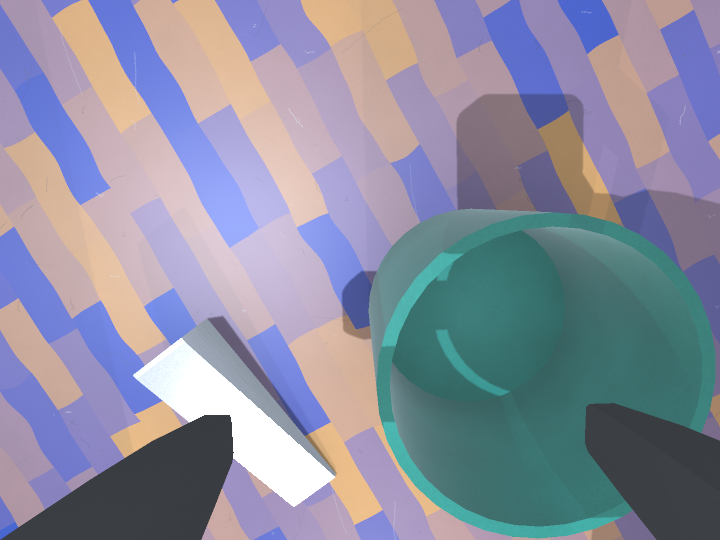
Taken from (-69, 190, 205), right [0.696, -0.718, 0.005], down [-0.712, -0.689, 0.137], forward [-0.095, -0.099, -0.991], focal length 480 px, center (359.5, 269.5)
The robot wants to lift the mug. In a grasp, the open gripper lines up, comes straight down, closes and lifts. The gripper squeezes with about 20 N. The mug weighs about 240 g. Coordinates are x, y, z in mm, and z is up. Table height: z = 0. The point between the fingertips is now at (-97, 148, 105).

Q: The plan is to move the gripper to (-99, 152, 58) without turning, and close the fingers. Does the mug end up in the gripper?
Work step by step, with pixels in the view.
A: Open fingertips: (256, 360) and (503, 353)
Their height above the table: 58 mm
Way in: clear.
The fingers overlap it by 28 mm from their tips.
Width at the pads: 4 mm
Once gripped, the pads press on it about 5° from head-on.
Weight: about 240 g
Center of mass: (503, 341), 46 mm horizontally from the middle of where it's gripped
The pads can hold that.
Answer: Yes

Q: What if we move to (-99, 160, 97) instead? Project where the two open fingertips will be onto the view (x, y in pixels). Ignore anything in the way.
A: (198, 390) and (529, 380)
